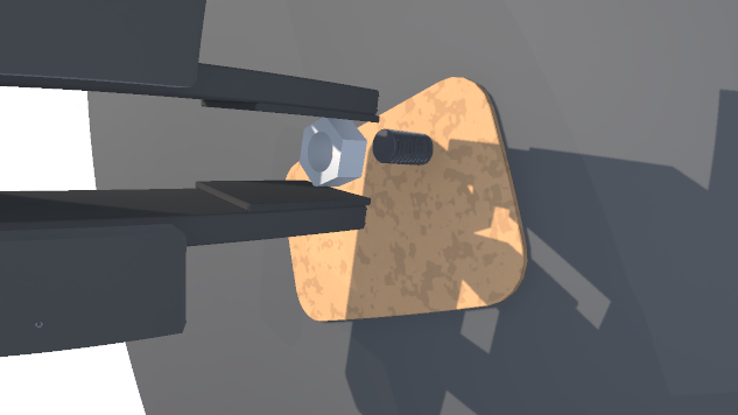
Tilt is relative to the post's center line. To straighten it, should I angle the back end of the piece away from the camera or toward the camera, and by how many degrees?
Away from the camera, 3 degrees
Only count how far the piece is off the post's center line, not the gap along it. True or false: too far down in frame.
True
